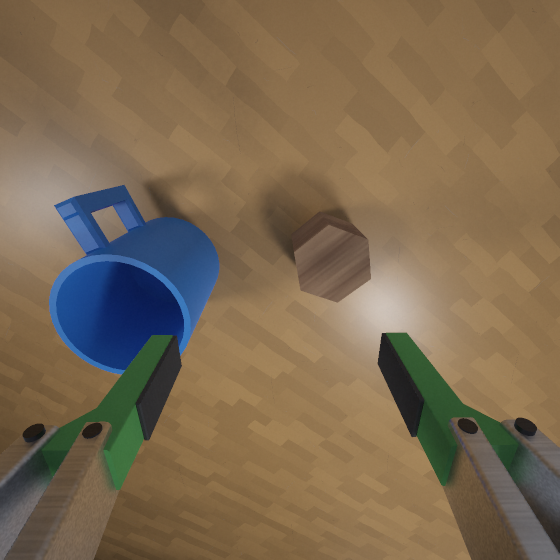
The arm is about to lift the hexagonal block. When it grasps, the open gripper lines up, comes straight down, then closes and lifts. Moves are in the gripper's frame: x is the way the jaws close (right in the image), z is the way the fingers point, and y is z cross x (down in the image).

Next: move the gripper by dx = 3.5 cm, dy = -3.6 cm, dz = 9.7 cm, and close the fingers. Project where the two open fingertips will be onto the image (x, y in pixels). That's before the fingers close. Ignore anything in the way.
(268, 216) and (394, 215)

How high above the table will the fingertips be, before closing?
2.8 cm

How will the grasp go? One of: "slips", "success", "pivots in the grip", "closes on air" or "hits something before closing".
slips

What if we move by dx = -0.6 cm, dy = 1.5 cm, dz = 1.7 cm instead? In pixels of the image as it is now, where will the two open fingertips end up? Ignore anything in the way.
(180, 355) and (351, 353)

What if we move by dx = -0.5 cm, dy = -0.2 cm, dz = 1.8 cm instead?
(179, 323) and (357, 321)

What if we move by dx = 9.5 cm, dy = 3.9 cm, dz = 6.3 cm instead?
(361, 341) and (488, 340)

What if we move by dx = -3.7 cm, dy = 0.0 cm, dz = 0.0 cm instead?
(89, 351) and (289, 349)

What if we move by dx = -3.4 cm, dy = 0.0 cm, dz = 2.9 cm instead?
(129, 317) and (295, 315)

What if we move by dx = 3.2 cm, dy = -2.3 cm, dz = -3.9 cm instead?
(243, 366) and (549, 363)

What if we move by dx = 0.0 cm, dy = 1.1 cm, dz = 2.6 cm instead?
(197, 338) and (361, 336)

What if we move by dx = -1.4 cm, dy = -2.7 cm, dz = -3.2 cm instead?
(84, 340) and (375, 336)
